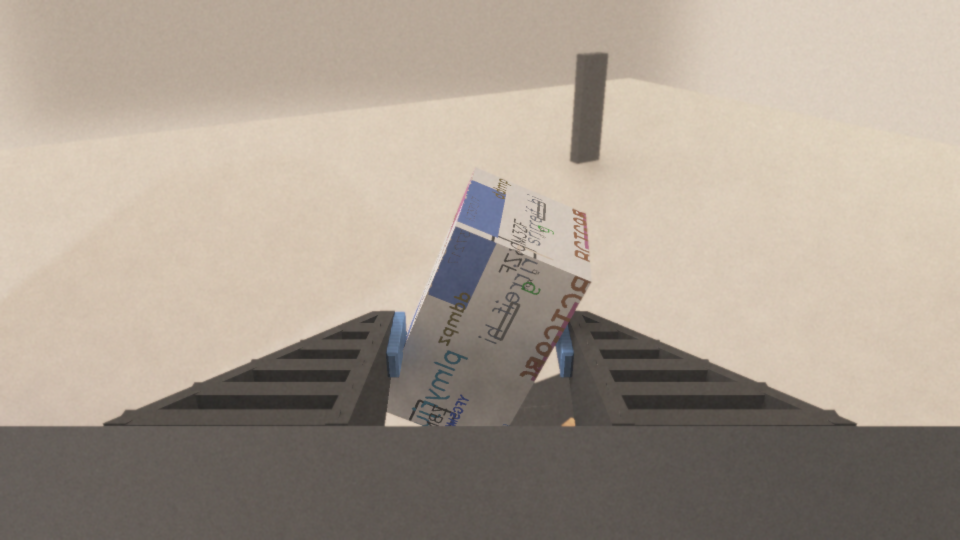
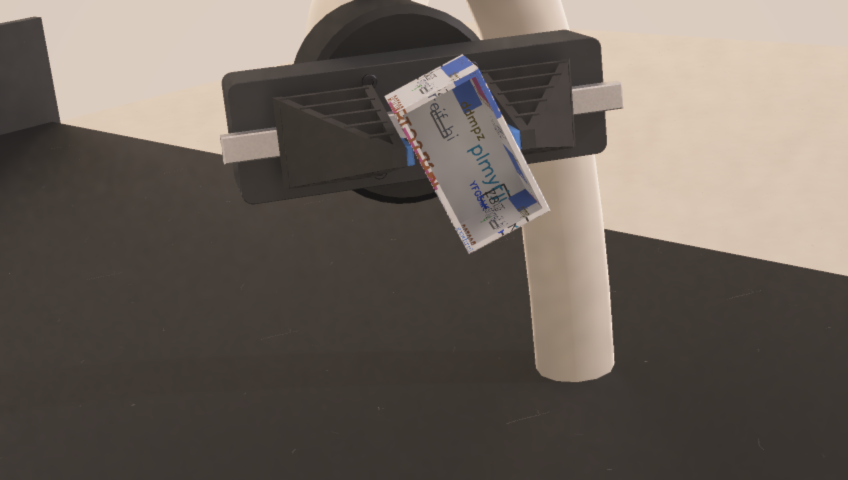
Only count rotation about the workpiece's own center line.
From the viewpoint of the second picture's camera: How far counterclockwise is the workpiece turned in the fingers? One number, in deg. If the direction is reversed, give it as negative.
22
